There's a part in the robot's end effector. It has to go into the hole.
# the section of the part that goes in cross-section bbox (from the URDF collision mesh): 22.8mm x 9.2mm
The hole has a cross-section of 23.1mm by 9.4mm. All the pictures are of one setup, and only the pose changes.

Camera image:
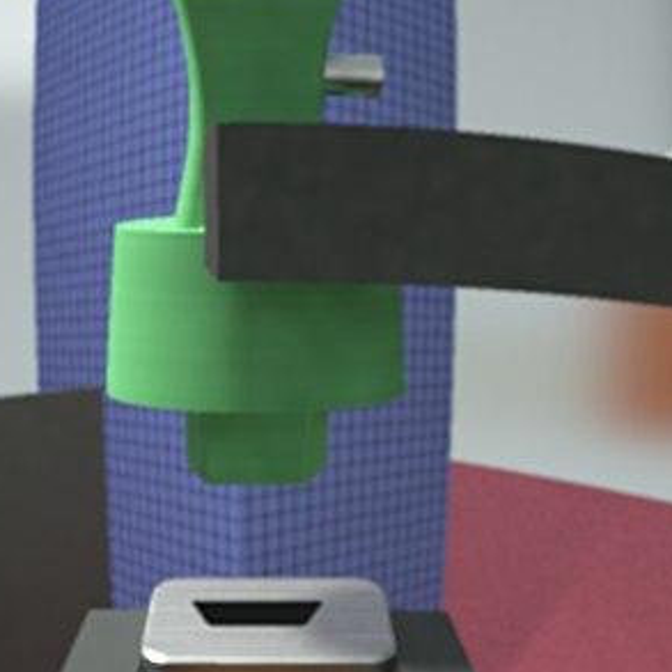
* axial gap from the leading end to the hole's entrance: 25.4 mm

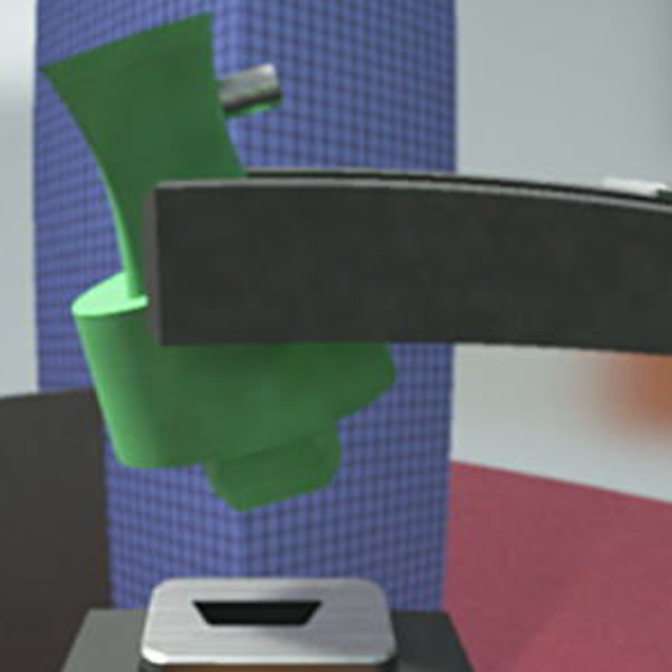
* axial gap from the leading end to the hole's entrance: 21.8 mm

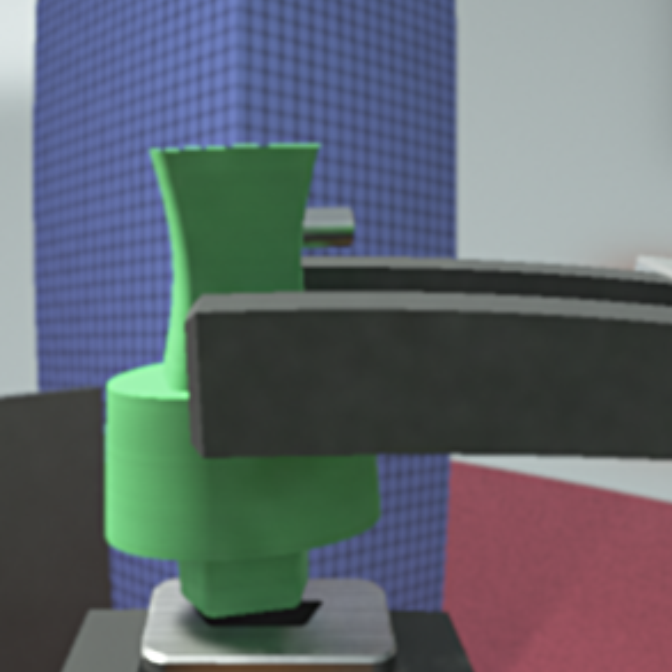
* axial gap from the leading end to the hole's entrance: 1.9 mm

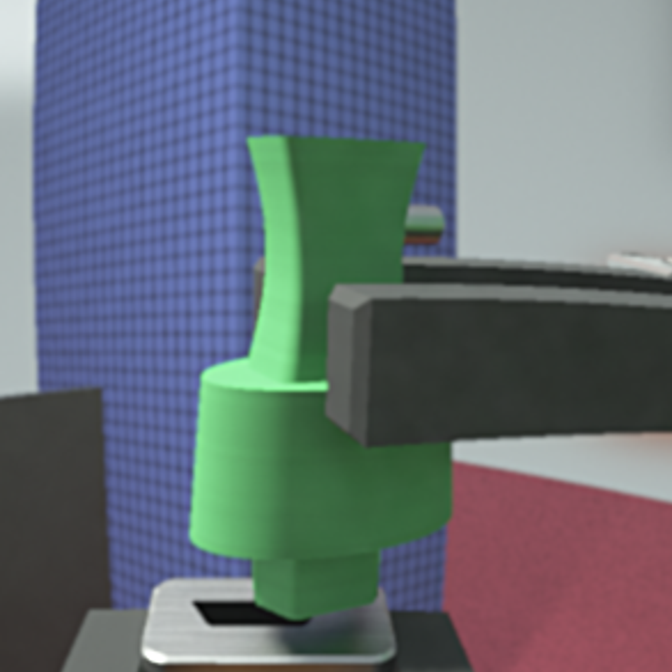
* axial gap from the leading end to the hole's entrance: 3.2 mm
